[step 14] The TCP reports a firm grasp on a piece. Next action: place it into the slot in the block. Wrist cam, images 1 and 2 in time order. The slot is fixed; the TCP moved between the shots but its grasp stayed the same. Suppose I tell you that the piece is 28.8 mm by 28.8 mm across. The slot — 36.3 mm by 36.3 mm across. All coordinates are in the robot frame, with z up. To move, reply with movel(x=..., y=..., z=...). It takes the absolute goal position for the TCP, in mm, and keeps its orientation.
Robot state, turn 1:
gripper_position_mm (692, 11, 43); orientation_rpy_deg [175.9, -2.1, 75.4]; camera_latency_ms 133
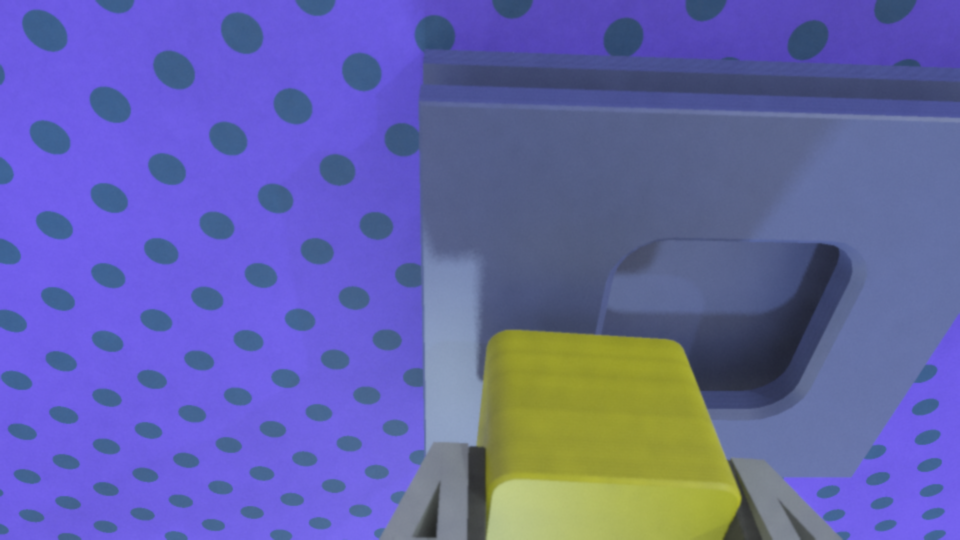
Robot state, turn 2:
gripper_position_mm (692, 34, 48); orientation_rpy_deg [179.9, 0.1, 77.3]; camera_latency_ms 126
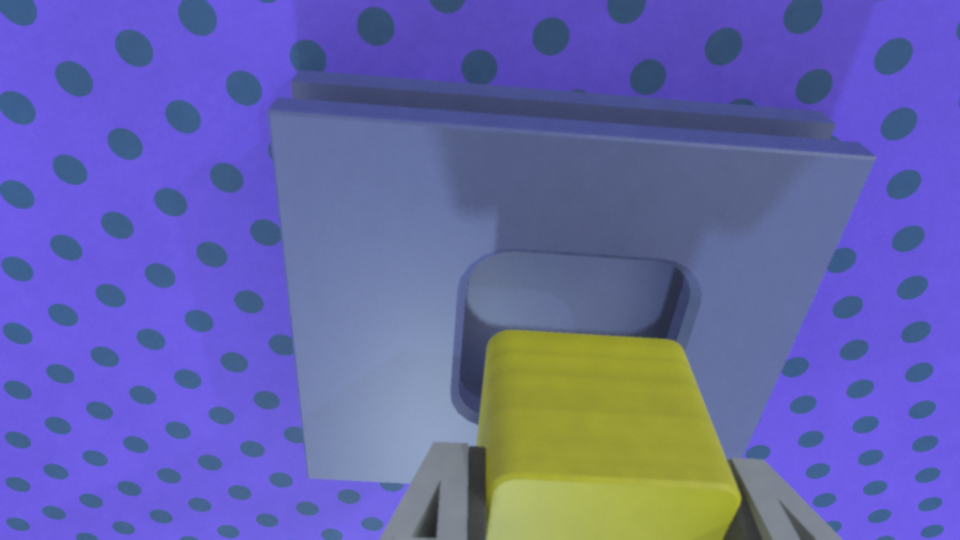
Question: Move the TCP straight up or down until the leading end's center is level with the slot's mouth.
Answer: movel(x=692, y=34, z=36)
